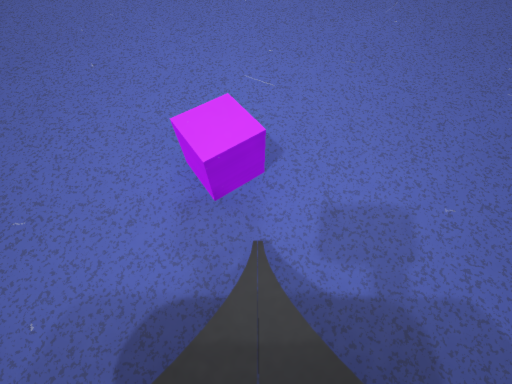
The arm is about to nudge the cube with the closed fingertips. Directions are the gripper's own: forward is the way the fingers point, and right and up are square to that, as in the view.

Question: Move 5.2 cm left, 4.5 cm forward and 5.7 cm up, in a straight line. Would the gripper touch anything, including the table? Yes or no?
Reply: Yes

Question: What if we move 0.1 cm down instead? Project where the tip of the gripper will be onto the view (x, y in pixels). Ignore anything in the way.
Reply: (257, 245)
